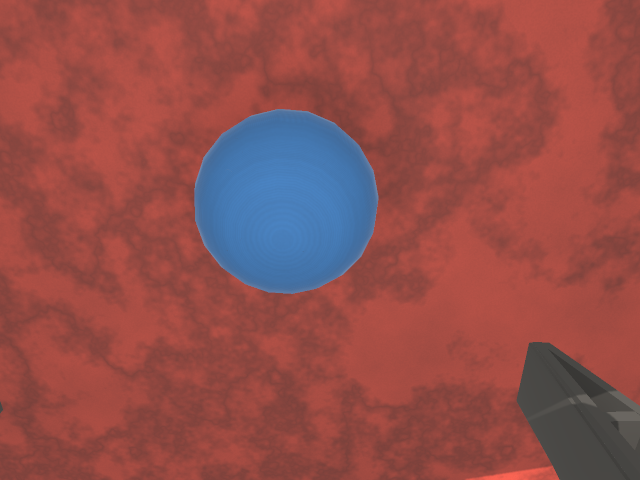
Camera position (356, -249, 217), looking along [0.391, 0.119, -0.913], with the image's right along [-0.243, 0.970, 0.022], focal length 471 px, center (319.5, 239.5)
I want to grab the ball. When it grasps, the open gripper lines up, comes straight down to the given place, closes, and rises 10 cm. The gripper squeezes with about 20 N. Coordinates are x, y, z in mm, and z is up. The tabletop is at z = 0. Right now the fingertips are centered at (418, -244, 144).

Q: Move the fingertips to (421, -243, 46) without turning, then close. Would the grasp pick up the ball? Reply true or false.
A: true
